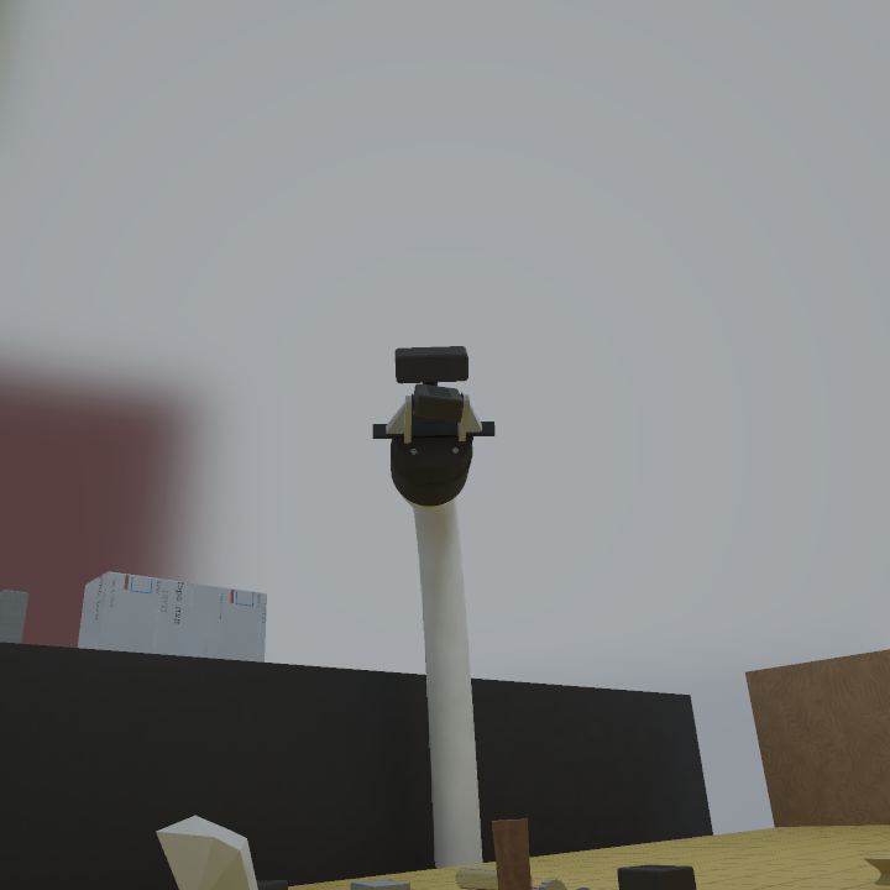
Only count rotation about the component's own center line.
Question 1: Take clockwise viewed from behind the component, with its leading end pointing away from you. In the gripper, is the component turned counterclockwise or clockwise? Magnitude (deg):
counterclockwise, 9°

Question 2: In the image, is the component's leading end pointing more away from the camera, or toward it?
toward

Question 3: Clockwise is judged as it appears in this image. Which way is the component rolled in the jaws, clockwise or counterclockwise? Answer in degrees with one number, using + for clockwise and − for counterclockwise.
9

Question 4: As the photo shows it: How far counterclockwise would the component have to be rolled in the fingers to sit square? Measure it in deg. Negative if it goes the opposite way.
9

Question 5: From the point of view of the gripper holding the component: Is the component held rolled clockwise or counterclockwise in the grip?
counterclockwise
